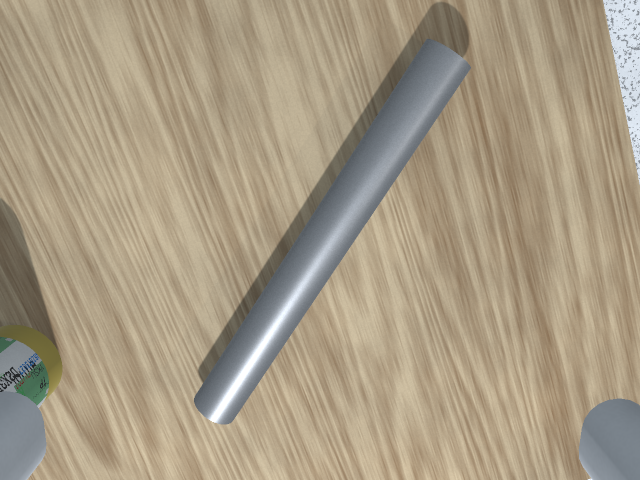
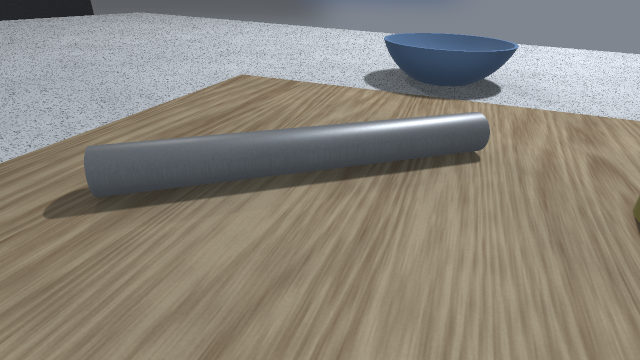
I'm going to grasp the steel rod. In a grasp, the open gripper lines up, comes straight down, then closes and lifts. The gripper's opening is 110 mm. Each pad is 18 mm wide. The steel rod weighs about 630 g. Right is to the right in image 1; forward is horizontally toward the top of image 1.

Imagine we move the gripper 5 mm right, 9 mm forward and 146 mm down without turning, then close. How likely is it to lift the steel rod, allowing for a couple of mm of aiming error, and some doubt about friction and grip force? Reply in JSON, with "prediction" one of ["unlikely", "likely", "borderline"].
{"prediction": "unlikely"}

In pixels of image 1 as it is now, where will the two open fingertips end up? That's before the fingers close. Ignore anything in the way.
[206, 229] and [446, 232]

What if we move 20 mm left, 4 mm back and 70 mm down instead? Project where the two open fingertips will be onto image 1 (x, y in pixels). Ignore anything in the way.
[90, 319] and [421, 323]

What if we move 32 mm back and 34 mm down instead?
[119, 460] and [509, 464]
